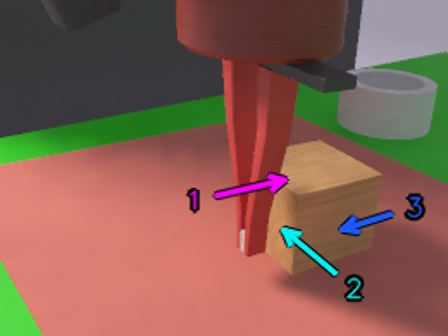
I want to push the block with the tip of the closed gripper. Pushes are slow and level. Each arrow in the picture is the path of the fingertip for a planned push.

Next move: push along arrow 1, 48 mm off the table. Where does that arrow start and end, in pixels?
From (216, 195) to (284, 179)

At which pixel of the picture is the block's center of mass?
(306, 202)

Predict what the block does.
It slides along with almost no turn.
